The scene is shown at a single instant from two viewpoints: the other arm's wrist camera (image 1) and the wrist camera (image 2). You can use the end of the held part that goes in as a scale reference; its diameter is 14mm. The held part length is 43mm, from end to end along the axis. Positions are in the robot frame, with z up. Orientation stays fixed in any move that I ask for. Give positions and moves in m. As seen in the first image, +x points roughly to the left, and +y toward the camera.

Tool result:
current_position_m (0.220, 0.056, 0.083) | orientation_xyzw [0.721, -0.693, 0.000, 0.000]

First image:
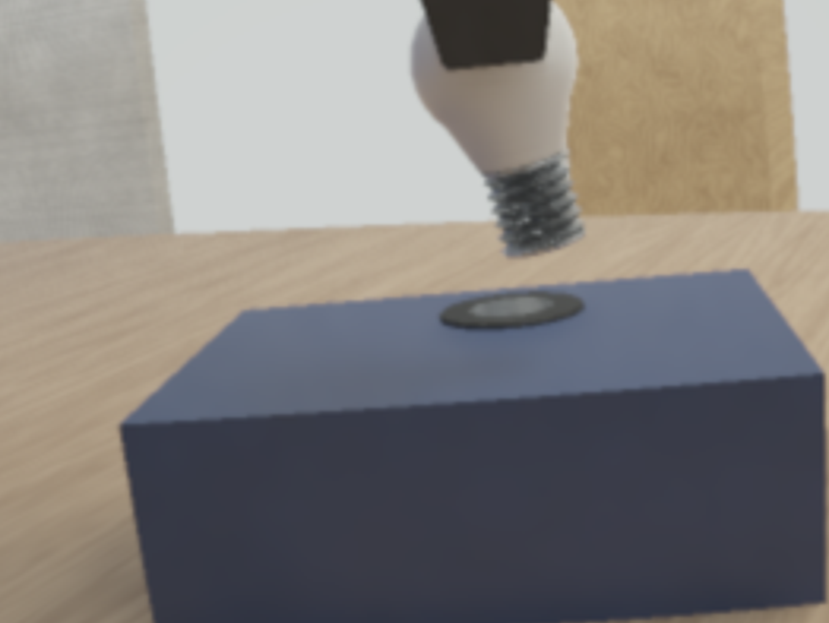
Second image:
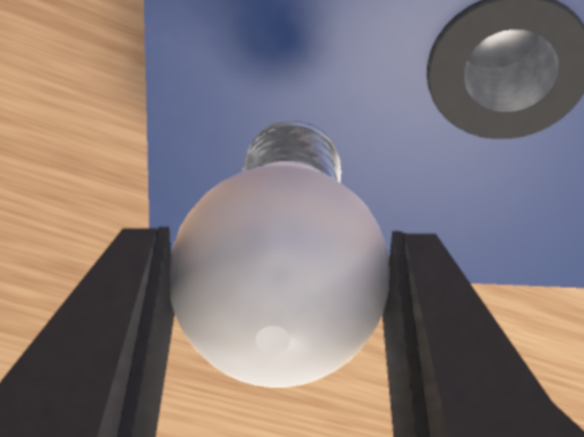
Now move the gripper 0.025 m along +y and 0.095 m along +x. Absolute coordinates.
(0.315, 0.081, 0.083)
